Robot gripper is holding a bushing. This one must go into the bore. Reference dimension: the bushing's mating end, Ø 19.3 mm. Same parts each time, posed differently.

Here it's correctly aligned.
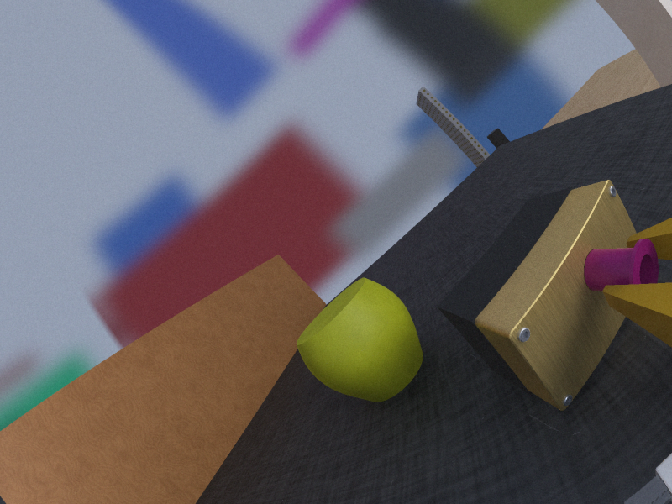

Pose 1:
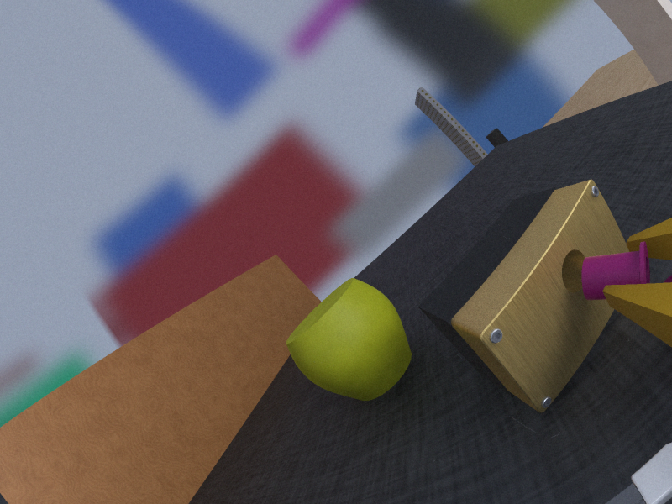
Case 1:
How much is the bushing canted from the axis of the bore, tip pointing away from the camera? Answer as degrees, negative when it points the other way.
-21
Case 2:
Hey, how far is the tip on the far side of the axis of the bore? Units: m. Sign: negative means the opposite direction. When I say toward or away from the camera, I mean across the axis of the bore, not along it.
0.003
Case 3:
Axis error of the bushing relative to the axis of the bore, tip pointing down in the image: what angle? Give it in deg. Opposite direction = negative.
6
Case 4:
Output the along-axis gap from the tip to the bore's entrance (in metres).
0.006

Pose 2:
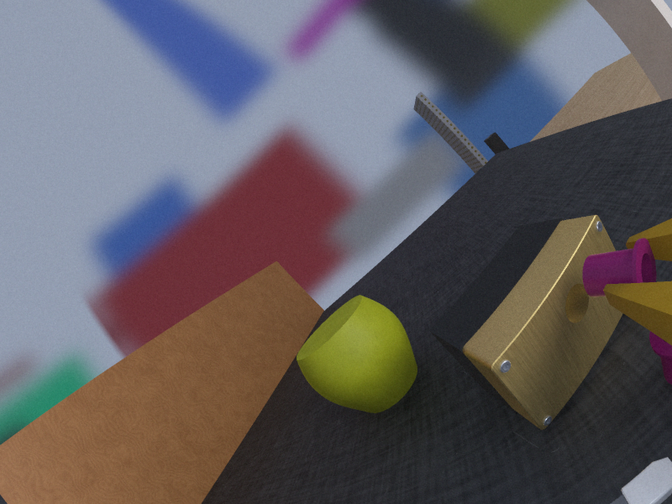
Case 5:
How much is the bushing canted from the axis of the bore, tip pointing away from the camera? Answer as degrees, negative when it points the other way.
-5
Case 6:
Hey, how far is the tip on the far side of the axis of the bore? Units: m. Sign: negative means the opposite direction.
-0.004
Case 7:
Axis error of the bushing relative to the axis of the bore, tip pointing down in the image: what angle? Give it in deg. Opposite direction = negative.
6
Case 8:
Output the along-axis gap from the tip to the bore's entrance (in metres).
0.012

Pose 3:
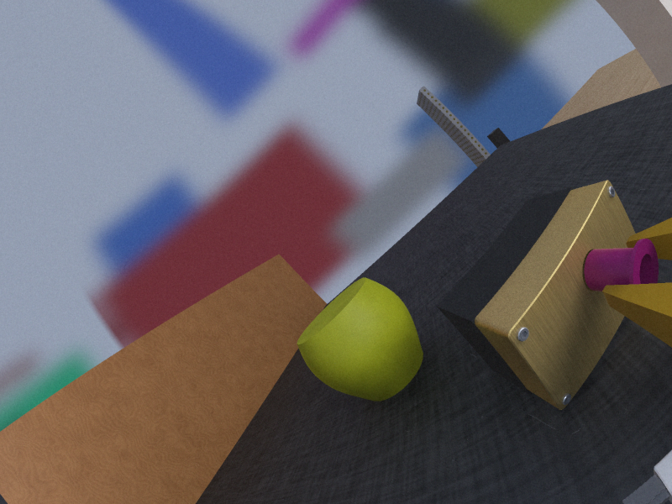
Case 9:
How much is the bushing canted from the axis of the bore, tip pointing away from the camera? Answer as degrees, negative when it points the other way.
0
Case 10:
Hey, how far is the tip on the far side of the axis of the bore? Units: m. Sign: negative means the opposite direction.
0.000
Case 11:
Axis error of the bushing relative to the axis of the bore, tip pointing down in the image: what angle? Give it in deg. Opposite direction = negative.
0
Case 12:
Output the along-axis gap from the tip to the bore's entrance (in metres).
0.001

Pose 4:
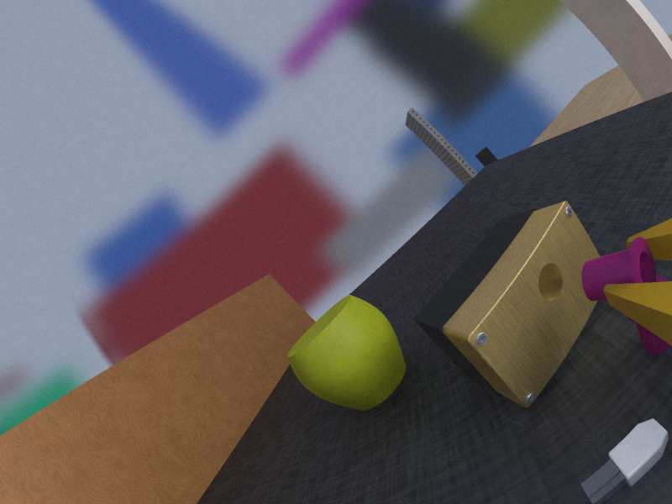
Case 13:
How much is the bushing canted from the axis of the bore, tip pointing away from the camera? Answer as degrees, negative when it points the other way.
-3
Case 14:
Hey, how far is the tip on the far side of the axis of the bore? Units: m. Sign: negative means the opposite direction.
0.002
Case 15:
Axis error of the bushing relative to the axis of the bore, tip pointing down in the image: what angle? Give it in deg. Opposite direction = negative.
7
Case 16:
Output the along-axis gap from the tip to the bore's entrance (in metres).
0.028

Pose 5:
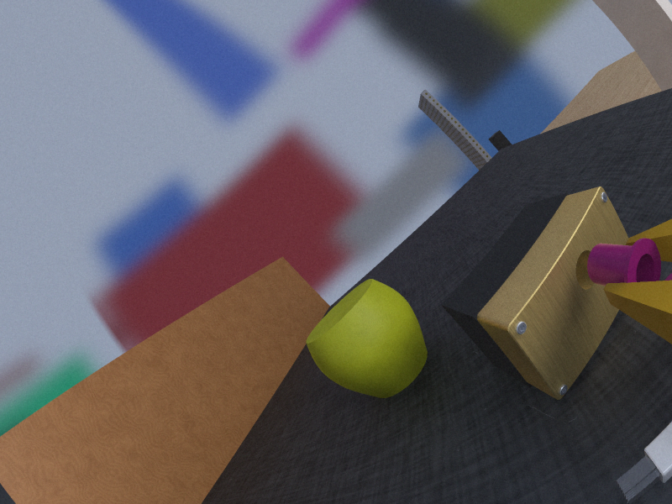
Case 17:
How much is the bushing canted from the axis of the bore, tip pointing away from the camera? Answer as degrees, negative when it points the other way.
9
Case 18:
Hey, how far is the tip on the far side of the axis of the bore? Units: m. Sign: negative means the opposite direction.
-0.004
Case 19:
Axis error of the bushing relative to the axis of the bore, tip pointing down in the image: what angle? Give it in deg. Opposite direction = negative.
-6
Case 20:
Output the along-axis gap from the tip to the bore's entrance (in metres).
0.012

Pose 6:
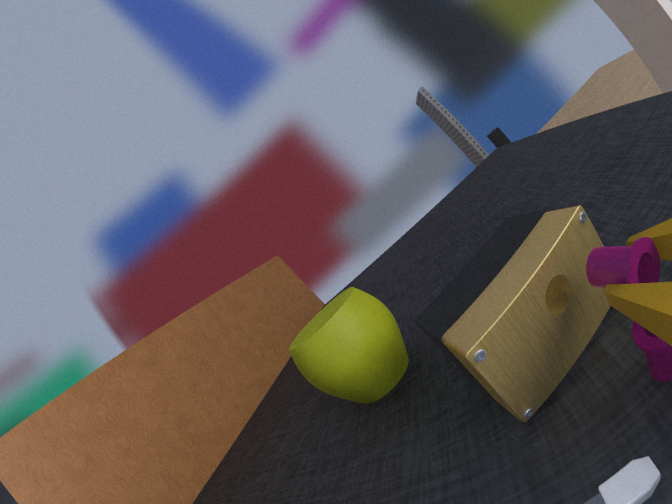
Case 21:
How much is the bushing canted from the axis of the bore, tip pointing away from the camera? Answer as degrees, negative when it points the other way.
6
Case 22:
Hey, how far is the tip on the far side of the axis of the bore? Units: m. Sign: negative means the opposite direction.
0.011
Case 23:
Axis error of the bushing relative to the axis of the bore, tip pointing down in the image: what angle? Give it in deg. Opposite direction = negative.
-1
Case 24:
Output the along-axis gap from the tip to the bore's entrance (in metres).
0.016

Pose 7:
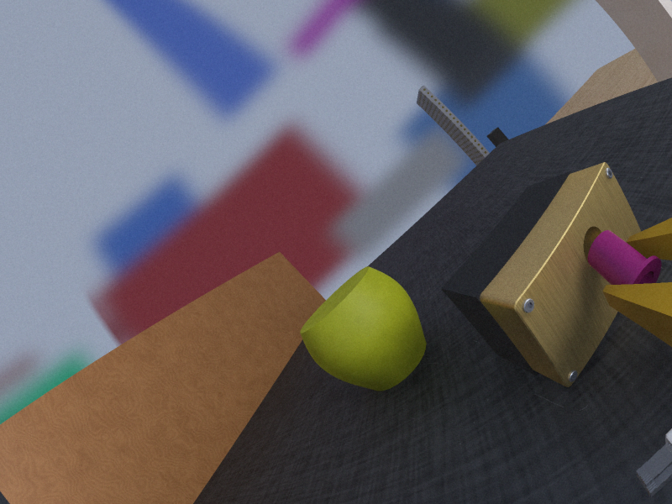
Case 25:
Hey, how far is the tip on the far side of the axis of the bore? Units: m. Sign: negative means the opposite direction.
-0.002
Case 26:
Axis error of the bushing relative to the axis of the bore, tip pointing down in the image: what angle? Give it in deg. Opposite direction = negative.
-31
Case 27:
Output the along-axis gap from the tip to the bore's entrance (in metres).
0.005
